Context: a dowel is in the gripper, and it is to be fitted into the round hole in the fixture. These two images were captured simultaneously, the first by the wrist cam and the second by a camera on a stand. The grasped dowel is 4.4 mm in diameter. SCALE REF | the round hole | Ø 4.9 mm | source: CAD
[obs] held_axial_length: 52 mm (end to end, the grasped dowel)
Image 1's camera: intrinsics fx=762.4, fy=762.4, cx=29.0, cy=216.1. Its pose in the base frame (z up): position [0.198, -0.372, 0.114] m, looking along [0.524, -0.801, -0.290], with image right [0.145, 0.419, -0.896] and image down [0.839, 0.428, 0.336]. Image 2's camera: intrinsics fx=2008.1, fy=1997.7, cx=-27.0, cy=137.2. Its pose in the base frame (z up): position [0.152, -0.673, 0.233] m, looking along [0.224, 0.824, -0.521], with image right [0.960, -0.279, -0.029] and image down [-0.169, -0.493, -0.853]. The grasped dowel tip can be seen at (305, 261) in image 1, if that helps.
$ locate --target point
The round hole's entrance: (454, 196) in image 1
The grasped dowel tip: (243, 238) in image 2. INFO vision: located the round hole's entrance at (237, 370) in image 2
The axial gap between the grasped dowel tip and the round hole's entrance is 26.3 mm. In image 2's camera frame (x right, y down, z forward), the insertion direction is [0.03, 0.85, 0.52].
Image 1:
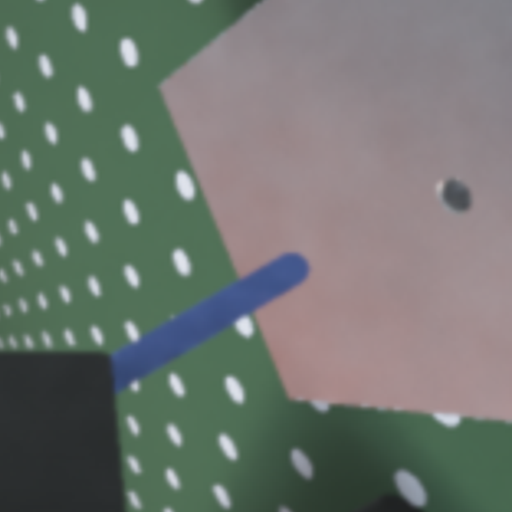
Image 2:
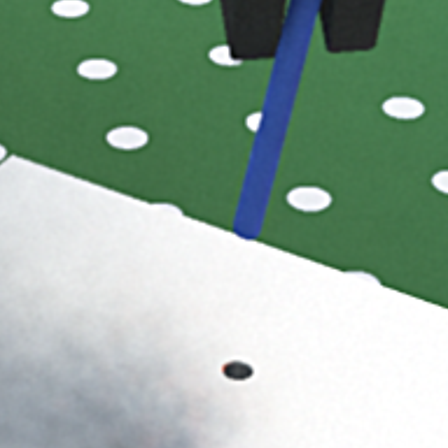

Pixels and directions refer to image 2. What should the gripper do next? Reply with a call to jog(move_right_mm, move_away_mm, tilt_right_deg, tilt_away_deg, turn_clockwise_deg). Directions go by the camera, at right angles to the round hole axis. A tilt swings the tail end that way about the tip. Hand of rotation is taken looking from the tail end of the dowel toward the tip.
jog(0.1, 0.2, -10, -3, 0)
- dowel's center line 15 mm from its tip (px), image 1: (209, 317)
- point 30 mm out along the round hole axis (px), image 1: (282, 272)
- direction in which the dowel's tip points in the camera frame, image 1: [0.87, -0.47, 0.17]
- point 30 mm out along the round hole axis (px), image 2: (245, 218)
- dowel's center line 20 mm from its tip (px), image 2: (272, 129)
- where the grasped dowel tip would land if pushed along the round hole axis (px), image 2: (237, 371)
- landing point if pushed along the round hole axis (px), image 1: (453, 194)
